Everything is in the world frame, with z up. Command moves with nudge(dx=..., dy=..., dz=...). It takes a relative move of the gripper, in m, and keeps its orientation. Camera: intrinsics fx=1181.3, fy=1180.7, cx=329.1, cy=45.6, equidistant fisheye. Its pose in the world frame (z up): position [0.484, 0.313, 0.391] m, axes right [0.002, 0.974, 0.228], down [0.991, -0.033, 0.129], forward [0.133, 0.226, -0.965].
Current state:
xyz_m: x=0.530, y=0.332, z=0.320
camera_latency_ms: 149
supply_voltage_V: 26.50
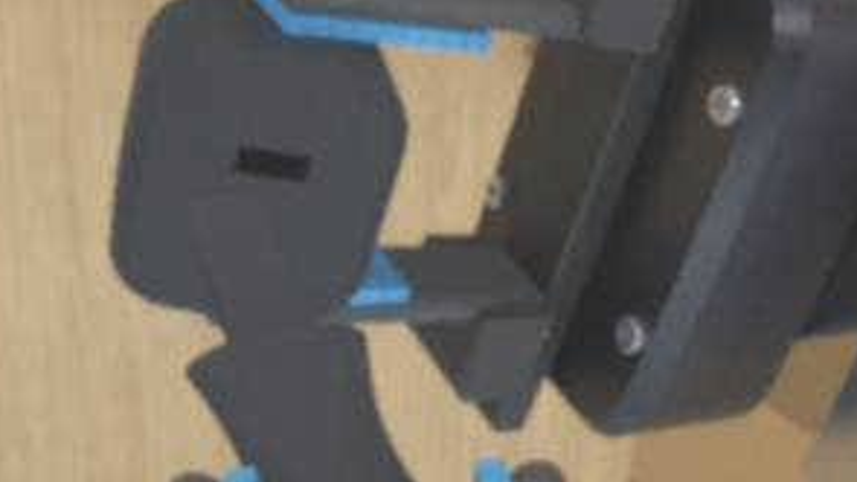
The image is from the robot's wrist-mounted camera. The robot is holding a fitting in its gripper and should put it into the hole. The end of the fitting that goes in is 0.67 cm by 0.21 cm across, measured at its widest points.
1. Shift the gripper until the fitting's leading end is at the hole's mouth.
nudge(dx=0.001, dy=0.008, dz=-0.018)
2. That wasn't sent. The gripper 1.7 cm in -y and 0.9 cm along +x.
nudge(dx=0.009, dy=-0.017, dz=0.000)
